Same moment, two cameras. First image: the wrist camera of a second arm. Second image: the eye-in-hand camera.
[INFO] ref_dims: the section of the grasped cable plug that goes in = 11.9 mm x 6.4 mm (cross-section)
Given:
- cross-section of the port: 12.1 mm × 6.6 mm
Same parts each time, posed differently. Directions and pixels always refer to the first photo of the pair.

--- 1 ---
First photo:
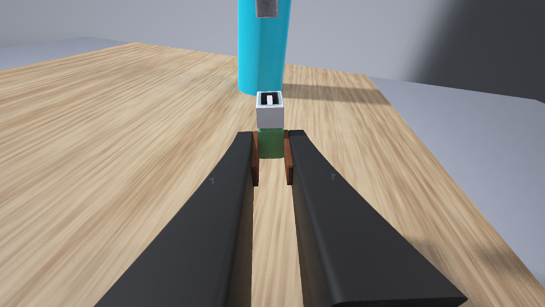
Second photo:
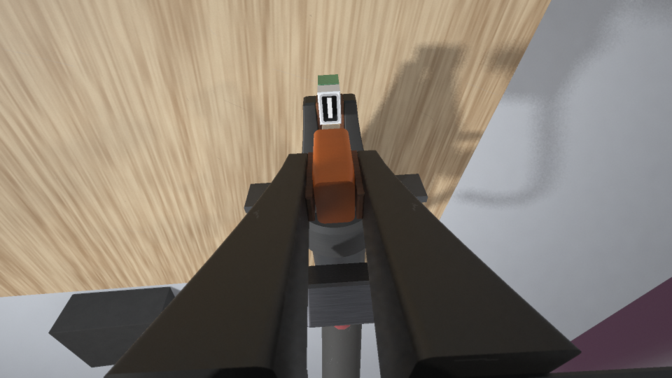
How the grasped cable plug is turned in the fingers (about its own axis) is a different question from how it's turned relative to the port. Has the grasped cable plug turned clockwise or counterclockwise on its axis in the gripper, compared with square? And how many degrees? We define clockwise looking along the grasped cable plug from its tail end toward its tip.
1° counterclockwise
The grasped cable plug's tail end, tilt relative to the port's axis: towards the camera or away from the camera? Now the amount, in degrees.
0°
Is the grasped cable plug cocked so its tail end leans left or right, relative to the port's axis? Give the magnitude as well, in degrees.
0°
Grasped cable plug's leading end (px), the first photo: (267, 16)
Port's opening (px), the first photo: (269, 98)
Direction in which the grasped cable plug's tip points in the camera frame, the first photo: [0.02, 0.81, 0.59]

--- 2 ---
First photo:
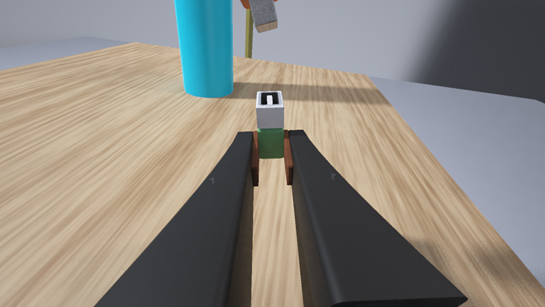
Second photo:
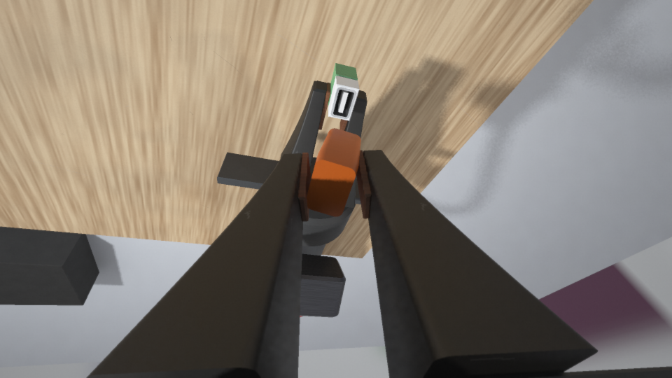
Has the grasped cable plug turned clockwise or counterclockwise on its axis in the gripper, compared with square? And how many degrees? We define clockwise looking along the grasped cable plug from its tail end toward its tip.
18° clockwise
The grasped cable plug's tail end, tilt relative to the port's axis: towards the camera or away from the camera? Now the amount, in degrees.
15° away
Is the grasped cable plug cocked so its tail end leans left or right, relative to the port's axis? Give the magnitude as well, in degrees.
12° left
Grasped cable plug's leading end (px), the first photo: (267, 27)
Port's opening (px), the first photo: (269, 98)
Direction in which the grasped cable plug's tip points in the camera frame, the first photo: [0.23, 0.91, 0.35]

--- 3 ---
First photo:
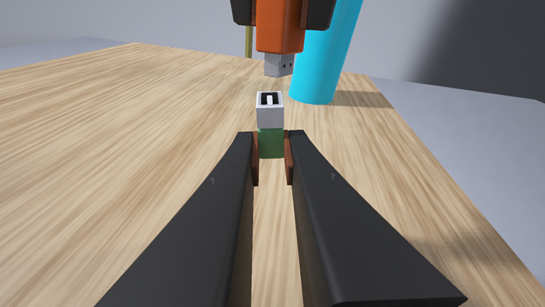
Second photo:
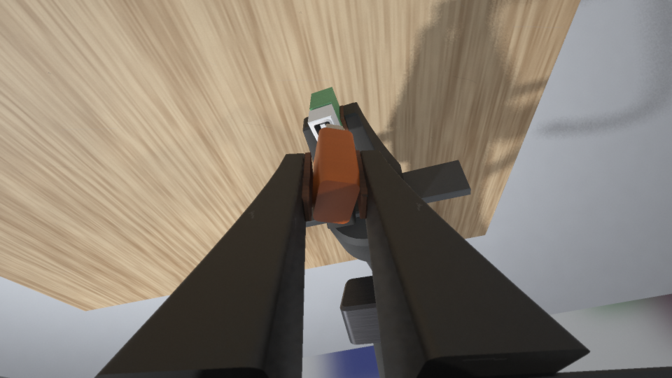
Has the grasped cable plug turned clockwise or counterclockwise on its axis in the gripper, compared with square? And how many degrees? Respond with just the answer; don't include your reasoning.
13° clockwise
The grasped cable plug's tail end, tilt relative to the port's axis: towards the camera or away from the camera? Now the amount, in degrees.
7° away
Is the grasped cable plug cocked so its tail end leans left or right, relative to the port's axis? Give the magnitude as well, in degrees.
5° right
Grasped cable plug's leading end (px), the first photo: (278, 74)
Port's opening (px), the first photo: (269, 98)
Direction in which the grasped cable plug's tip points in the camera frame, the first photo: [-0.06, 0.87, 0.49]

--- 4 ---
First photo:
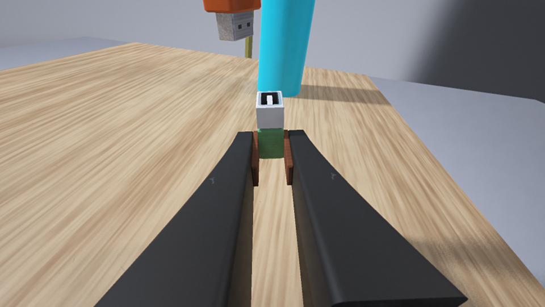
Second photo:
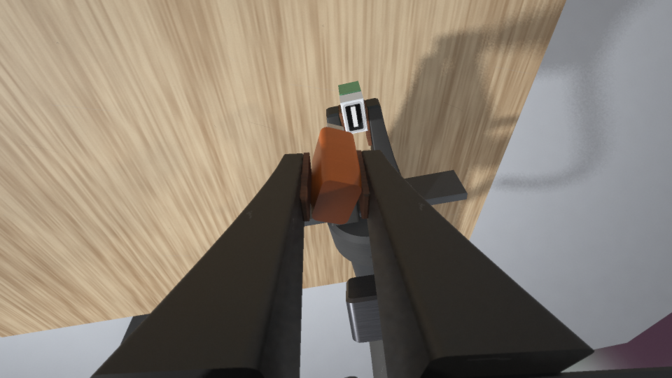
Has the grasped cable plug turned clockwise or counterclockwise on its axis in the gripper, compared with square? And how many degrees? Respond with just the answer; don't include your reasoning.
18° clockwise
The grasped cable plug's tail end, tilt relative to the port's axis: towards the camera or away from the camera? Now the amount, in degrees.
1° towards
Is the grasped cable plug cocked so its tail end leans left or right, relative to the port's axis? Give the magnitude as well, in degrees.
0°
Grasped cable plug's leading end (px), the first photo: (237, 37)
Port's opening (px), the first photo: (269, 98)
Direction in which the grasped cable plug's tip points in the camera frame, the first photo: [0.01, 0.79, 0.61]

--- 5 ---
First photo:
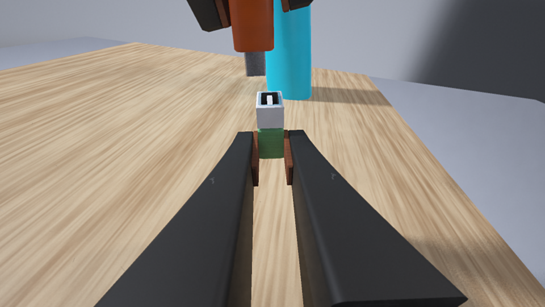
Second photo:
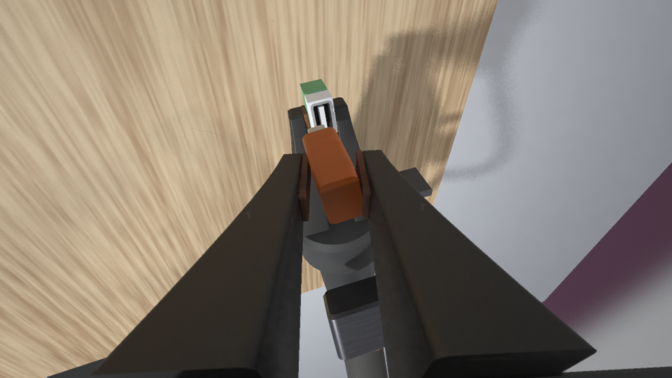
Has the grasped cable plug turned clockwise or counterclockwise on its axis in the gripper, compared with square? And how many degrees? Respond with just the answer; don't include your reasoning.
10° counterclockwise
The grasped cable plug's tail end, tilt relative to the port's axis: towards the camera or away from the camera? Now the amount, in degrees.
0°
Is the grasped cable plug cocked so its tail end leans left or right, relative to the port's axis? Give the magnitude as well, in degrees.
0°
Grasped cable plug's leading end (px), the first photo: (255, 71)
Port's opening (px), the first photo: (269, 98)
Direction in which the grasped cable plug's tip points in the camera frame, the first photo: [0.02, 0.81, 0.59]

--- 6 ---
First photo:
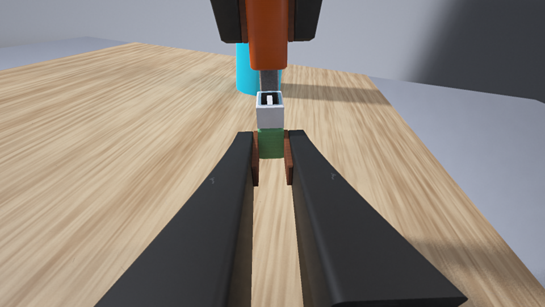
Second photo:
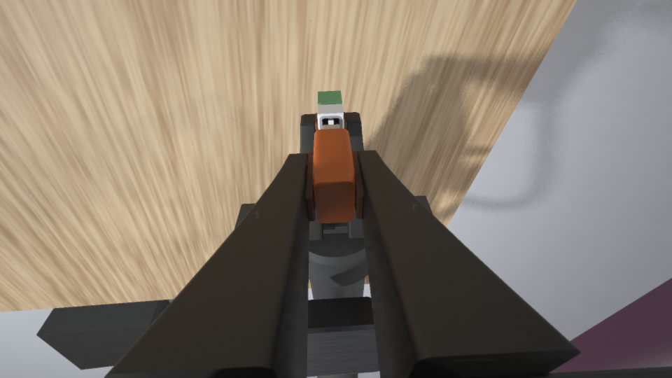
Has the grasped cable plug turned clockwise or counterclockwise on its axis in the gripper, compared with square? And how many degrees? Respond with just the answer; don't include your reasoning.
0°
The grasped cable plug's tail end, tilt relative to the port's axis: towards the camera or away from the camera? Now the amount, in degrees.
0°
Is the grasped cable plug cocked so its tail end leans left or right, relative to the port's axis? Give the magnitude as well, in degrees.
0°
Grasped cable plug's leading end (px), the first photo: (269, 85)
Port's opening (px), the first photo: (269, 98)
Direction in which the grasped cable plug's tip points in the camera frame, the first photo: [0.02, 0.81, 0.59]
